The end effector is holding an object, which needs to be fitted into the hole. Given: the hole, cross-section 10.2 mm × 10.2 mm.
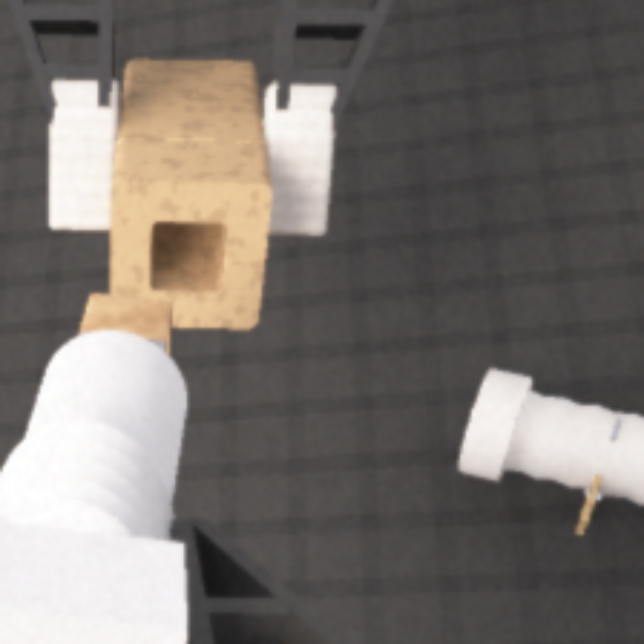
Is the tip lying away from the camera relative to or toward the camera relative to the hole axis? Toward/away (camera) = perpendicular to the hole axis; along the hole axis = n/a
Toward
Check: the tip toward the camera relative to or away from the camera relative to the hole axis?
Toward
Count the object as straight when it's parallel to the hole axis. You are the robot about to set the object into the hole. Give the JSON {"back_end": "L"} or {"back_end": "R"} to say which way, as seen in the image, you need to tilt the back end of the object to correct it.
{"back_end": "R"}
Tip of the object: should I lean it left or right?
Left.
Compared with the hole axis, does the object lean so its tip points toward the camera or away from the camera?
Toward
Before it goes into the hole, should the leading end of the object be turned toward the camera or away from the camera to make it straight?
away
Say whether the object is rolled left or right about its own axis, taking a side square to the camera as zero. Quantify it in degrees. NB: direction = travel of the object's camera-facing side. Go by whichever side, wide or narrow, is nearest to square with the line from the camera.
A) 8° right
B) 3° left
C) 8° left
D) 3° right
C
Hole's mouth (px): [187, 258]
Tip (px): [130, 332]
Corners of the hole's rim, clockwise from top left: [151, 222], [227, 223], [221, 293], [149, 291]
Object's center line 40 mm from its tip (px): [72, 577]
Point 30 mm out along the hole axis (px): [187, 378]
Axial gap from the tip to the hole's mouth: 30 mm
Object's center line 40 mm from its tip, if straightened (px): [112, 570]
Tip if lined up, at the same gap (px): [187, 379]
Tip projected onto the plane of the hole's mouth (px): [138, 214]
